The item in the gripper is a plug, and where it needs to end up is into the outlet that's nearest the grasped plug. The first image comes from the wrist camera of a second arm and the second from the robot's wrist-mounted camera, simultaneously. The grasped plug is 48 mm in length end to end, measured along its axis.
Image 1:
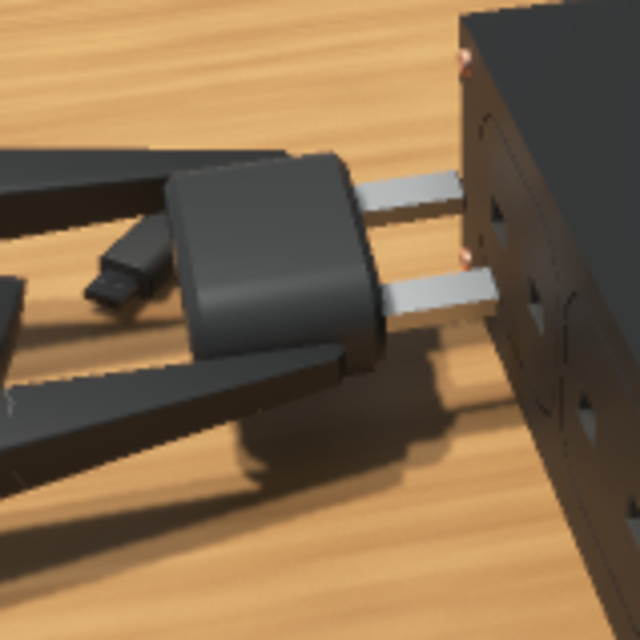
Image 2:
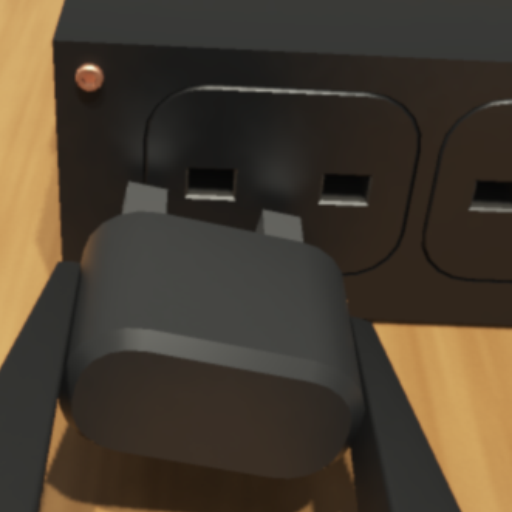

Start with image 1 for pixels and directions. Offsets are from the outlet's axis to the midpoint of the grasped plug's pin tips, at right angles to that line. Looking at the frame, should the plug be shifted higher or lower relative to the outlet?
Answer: Lower
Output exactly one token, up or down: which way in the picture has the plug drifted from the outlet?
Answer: up
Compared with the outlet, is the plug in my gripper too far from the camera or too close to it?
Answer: It's too far from the camera.
